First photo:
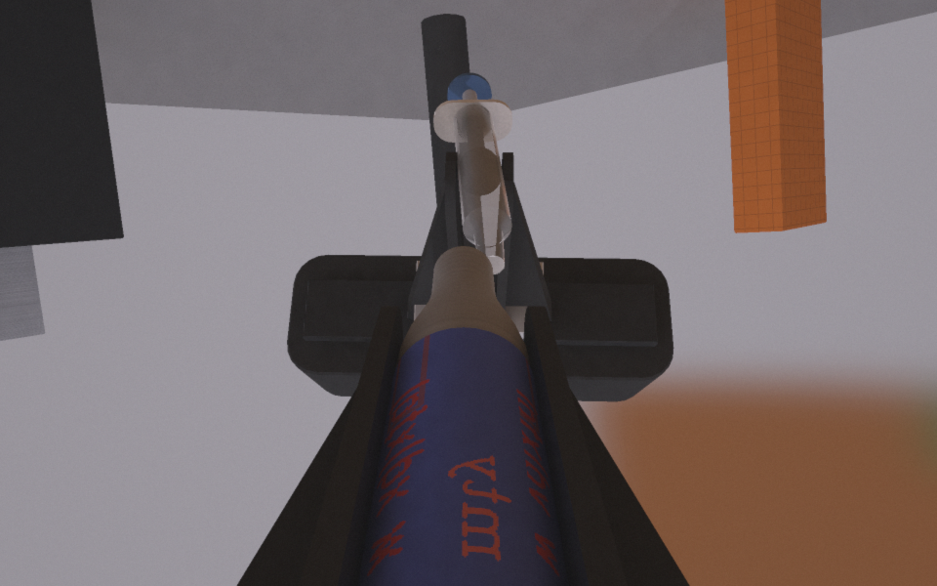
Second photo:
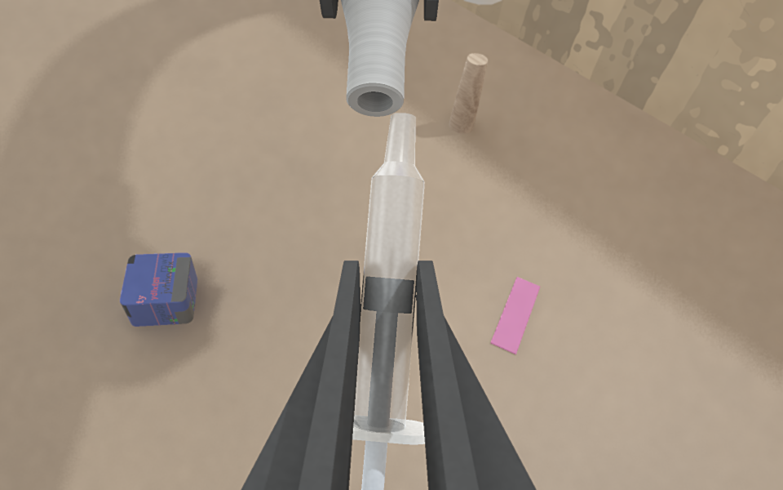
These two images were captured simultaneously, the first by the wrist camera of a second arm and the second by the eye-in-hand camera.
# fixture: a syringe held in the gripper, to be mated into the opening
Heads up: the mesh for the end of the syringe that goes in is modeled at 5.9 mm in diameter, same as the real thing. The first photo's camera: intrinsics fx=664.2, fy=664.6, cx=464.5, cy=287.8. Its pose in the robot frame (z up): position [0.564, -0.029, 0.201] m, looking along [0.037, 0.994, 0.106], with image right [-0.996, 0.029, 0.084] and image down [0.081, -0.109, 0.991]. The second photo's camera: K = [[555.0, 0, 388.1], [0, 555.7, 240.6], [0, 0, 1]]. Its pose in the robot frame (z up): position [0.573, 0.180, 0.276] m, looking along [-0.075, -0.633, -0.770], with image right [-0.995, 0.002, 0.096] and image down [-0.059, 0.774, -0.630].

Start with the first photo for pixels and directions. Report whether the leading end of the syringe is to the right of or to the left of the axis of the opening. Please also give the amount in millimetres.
right, 5.5 mm

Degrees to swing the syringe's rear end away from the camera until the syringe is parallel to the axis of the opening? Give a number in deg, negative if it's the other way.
+15

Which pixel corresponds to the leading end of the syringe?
(492, 265)

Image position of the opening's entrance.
(463, 272)

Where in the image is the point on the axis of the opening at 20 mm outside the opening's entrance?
(463, 233)

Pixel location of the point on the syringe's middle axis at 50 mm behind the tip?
(475, 136)

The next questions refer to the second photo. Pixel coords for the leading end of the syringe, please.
(403, 116)

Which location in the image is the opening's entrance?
(374, 102)

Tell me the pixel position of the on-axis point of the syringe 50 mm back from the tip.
(381, 385)

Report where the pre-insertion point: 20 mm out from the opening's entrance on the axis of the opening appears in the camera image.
(370, 198)

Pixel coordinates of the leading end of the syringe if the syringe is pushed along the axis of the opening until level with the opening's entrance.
(403, 103)

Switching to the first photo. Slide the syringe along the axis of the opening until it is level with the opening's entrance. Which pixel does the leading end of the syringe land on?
(493, 271)

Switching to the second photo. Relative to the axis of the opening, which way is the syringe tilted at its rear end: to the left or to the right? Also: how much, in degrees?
left, 3 degrees

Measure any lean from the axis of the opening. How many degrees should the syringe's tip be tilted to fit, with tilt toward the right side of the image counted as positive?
-3°
